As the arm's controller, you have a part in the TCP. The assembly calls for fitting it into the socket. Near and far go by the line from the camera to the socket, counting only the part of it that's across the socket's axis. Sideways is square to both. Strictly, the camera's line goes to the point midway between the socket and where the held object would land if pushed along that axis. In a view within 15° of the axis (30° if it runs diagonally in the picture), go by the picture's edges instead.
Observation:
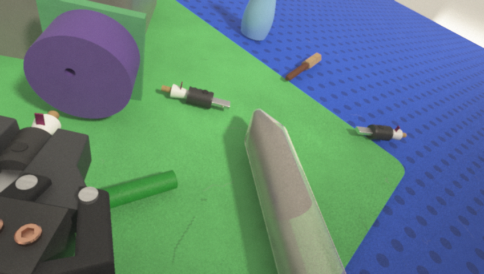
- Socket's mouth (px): [70, 72]
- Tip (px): [53, 114]
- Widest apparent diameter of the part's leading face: 12 px
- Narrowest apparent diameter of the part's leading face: 8 px
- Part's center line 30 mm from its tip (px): [17, 168]
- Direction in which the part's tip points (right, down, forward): [-0.17, -0.59, 0.79]
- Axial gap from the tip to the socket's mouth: 26 mm
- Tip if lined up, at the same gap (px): [48, 110]
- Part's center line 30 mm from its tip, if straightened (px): [18, 178]
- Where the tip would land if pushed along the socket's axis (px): [74, 77]
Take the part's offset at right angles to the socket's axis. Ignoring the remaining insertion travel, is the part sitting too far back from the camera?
Yes.
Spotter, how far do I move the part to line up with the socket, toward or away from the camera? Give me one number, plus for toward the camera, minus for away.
+1 mm
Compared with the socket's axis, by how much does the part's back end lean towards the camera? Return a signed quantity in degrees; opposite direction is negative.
9
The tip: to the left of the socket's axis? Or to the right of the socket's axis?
Right
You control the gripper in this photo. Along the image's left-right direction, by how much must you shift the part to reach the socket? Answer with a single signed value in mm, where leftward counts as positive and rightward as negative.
+2 mm
